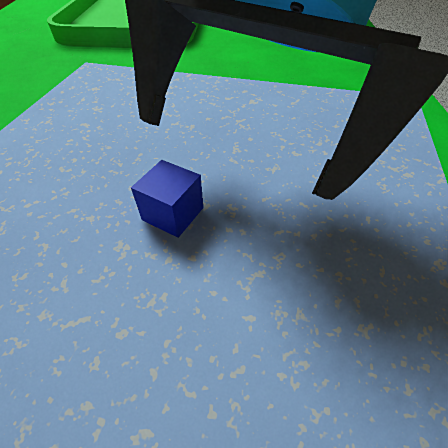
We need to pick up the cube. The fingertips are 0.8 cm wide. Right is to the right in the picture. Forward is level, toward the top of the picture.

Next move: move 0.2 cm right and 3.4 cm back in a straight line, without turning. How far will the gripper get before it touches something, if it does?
All the way
